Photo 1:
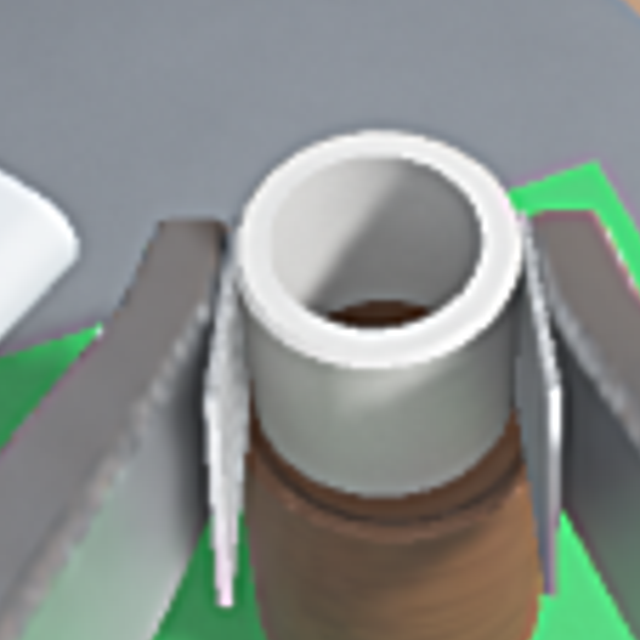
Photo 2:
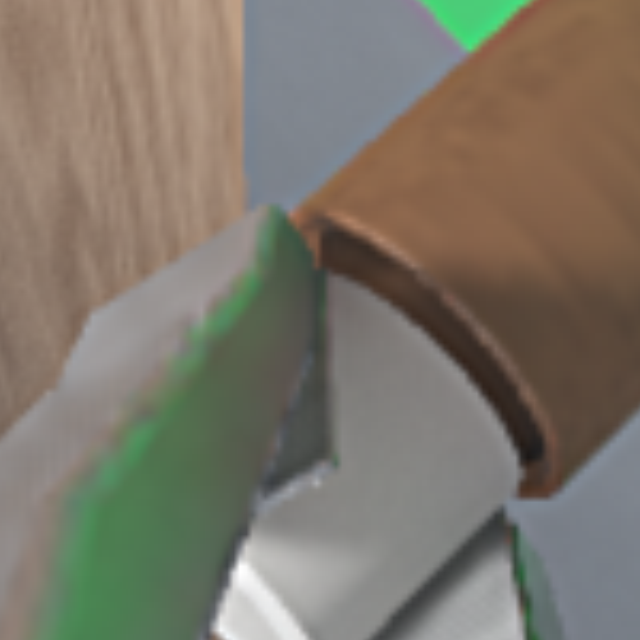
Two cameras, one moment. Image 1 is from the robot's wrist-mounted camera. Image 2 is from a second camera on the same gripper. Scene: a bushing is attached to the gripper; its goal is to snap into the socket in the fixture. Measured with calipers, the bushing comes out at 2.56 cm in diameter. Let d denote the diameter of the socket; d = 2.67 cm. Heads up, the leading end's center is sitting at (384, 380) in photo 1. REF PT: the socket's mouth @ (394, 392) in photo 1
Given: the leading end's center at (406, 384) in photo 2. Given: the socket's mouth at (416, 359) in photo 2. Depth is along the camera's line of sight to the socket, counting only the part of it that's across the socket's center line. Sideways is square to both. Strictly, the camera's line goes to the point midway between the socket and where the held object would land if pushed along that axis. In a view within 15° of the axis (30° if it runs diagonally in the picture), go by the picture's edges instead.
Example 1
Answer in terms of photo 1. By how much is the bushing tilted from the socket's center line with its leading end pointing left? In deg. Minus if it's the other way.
-1
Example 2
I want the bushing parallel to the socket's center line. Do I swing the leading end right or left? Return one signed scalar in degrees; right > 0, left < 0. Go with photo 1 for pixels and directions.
-1
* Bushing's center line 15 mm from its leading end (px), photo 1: (379, 297)
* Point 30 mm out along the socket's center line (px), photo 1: (391, 213)
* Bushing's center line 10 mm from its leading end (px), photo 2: (324, 465)
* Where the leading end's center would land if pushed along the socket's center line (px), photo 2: (423, 368)
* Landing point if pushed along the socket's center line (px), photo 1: (384, 391)
